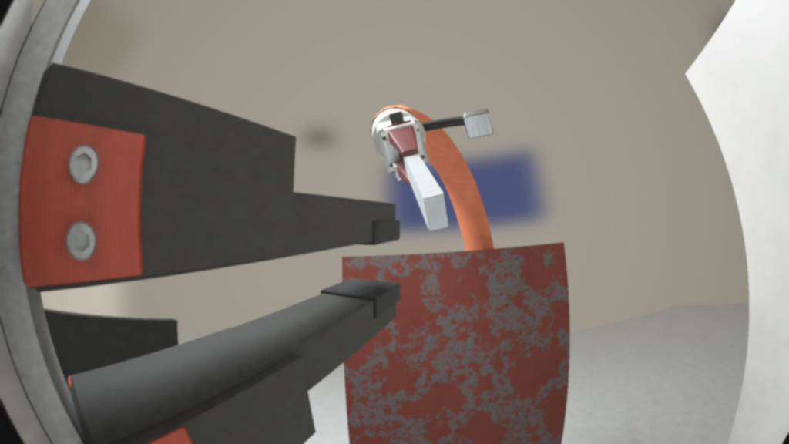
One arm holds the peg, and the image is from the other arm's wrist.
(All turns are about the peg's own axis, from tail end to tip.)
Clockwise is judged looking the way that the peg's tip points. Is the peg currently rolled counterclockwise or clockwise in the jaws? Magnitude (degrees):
counterclockwise, 2°
